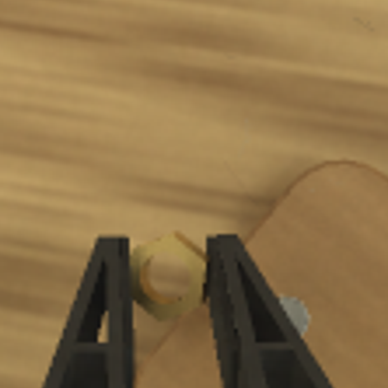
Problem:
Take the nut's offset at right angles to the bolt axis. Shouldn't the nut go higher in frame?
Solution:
No
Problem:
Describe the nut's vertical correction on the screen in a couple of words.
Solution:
Move it down
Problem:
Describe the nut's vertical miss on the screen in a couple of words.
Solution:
Too far up
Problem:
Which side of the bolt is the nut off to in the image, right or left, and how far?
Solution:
Left, 14.3 mm
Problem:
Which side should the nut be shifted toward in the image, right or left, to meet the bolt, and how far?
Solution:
Right, 14.3 mm
